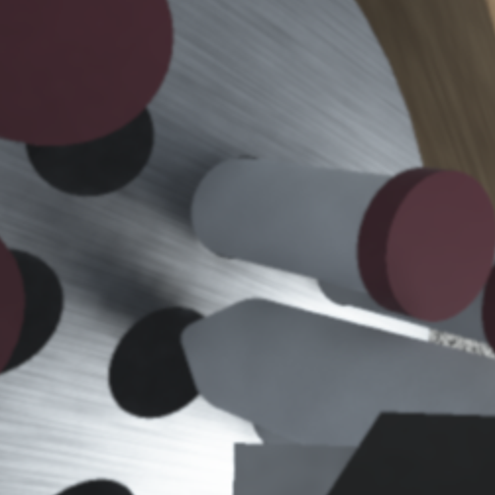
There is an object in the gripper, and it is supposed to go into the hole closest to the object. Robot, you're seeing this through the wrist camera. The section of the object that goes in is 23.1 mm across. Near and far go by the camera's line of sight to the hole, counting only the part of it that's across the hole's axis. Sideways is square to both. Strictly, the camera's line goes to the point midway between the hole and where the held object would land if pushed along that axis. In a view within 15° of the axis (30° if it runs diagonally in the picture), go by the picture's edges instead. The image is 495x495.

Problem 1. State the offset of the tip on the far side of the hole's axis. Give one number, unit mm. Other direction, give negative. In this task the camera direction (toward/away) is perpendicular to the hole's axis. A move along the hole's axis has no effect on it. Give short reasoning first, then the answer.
Tip at (194, 336), hole at (166, 362)
Gap along the axis ≈ 0.2 mm
Pushed straight in, it lands at (193, 335)
Its miss has a component of 10.8 px further from the camera
Scale that way ≈ 4.09 px/mm
Offset = 10.8 / 4.09 = 2.6 mm
So: 2.6
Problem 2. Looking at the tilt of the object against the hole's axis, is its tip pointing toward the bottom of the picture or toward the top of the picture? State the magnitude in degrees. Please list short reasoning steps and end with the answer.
Tip at (194, 336)
50 mm back along its center line: (336, 383)
If it were straight, that would be at (334, 388)
The difference has a component of 5.6 px toward the top of the picture
At about 5.81 px/mm, that's 5.6 / 5.81 = 1.0 mm
Its back end leans asin(1.0 / 50) = 1° that way, so its tip points toward the bottom of the picture
So: 1° down
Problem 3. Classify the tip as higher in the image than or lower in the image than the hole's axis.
higher
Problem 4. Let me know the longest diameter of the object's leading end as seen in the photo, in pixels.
29
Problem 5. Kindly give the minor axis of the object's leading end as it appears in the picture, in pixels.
23
